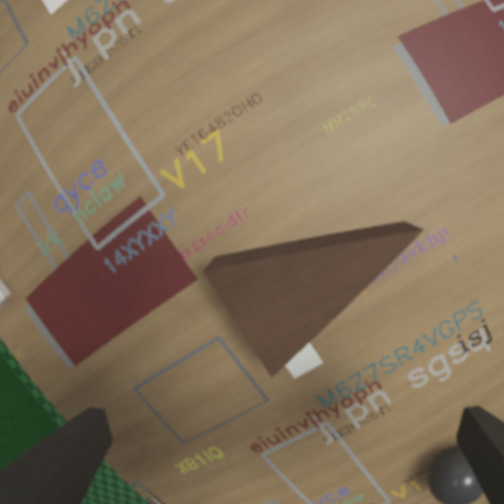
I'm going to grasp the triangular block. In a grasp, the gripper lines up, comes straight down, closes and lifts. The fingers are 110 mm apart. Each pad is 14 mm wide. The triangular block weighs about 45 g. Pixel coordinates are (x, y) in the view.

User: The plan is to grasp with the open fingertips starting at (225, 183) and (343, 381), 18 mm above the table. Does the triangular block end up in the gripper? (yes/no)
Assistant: yes
